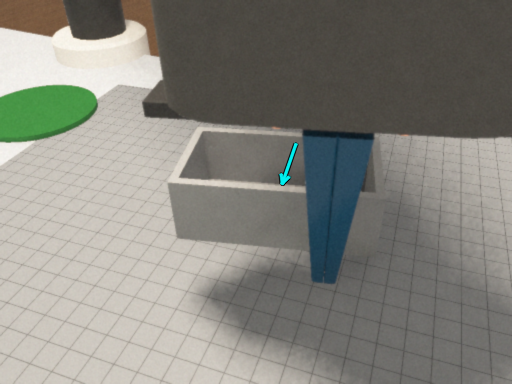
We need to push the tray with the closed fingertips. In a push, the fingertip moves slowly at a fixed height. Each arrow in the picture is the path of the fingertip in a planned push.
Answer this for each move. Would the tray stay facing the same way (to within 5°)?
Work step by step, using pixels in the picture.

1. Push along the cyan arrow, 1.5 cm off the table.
Center of mass: (279, 192)
Path: (295, 144) to (282, 183)
The line of the push goes through the center of mass.
That leaves almost no lever to turn it.
Answer: Yes.
